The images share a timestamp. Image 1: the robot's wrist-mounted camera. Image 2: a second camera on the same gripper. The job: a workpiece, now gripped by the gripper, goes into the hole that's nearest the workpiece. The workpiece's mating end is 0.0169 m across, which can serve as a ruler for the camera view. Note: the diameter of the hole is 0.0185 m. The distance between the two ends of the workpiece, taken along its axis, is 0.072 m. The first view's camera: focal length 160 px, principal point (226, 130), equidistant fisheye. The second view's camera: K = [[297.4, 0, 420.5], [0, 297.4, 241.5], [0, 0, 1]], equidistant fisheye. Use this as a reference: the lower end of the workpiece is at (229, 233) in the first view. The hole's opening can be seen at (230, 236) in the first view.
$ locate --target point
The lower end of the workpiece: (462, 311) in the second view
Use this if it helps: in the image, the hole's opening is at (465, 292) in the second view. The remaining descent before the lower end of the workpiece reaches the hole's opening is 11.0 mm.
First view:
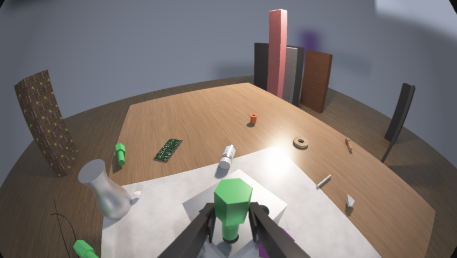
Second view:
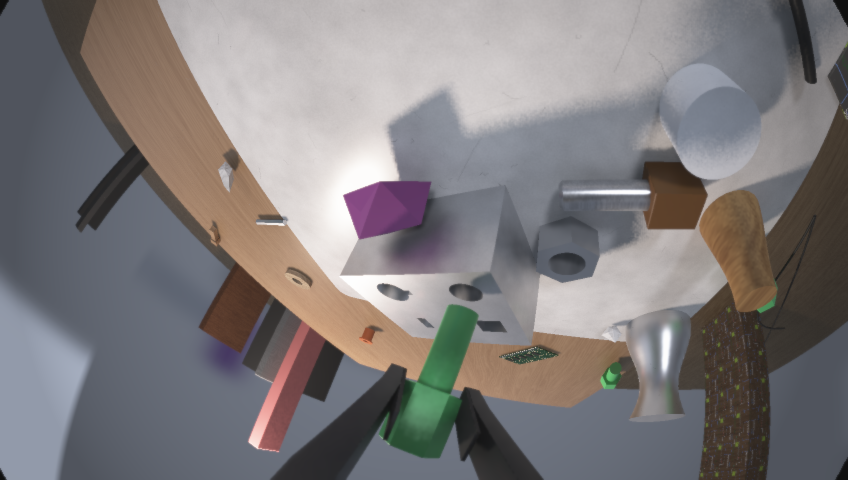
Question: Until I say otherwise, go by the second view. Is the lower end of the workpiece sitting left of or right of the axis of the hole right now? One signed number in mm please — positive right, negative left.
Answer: 0.9

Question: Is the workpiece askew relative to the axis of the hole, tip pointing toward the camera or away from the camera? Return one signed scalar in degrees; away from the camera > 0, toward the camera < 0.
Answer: -5

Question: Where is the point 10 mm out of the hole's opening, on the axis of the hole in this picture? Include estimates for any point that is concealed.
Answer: (461, 309)

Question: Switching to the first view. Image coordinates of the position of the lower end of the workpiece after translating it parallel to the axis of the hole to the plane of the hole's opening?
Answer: (229, 236)

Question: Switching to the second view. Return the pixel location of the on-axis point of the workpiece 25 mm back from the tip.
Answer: (445, 357)

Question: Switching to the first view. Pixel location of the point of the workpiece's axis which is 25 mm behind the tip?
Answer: (230, 222)

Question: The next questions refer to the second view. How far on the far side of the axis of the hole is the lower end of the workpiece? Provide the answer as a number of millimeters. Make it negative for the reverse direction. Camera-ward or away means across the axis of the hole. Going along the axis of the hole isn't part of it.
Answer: -0.3

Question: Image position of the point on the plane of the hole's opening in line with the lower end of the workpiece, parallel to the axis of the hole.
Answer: (467, 293)

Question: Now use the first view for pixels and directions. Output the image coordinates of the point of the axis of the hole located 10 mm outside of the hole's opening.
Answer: (230, 233)

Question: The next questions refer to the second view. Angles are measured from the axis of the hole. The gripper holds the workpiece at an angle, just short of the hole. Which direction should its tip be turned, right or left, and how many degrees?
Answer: Left, 5 degrees

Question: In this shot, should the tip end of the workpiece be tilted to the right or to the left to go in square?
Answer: It should be tilted to the left.

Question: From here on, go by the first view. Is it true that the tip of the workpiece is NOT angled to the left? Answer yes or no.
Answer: no

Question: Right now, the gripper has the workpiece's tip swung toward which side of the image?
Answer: Left
